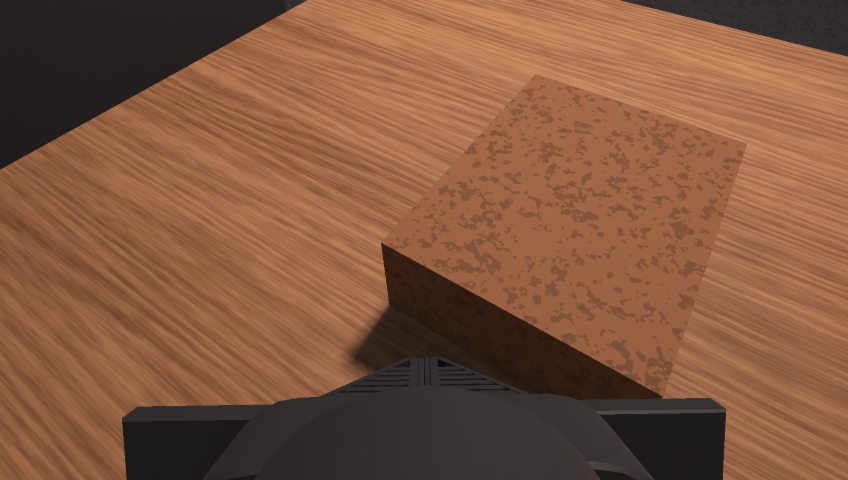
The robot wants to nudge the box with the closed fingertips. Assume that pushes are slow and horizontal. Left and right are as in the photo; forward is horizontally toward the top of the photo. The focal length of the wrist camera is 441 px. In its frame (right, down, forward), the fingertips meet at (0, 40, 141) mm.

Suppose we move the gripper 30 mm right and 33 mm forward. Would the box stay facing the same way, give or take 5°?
Yes.

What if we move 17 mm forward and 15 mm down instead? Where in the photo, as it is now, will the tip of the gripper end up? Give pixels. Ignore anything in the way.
(424, 338)

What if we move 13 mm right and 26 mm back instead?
(470, 454)
